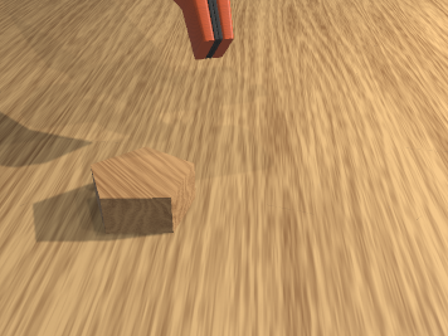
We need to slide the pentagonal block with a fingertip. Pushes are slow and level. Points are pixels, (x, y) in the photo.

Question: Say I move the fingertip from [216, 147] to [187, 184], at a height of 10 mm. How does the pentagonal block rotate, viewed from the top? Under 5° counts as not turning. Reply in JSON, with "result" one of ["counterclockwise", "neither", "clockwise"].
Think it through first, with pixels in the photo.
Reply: In the photo, it goes mostly down.
The center of mass is at [142, 190]. Projected to the push's height, it's at [142, 185].
The push's line passes right of the center of mass.
Pushing down, right of the center of mass, turns it clockwise.
Answer: {"result": "clockwise"}
